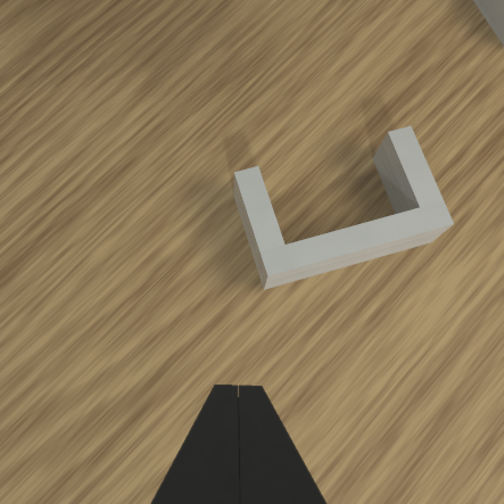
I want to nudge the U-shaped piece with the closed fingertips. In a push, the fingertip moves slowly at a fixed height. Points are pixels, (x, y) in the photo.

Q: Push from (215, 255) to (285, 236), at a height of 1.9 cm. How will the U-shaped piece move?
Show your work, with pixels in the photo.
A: In the photo, it goes mostly right.
The center of mass is at (341, 223).
The push's line passes through the center of mass.
Pushing right, through the center of mass, slides it with almost no turn.
Answer: It slides along with almost no turn.
